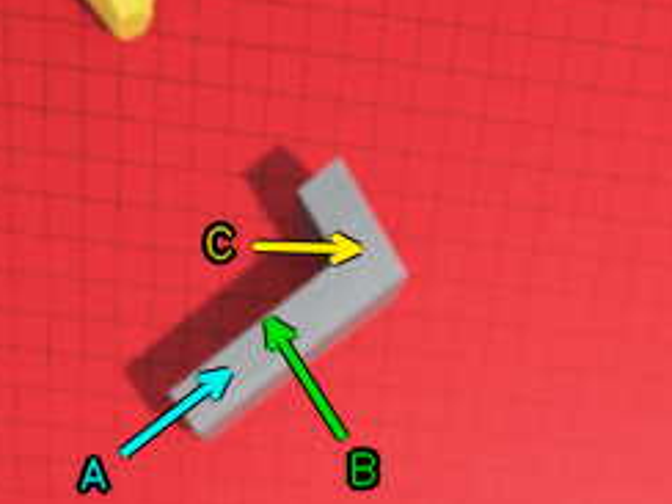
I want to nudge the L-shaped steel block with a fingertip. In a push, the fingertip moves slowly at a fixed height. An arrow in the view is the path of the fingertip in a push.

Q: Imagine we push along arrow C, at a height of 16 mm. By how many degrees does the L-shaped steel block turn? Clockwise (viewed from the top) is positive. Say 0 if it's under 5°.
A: 25
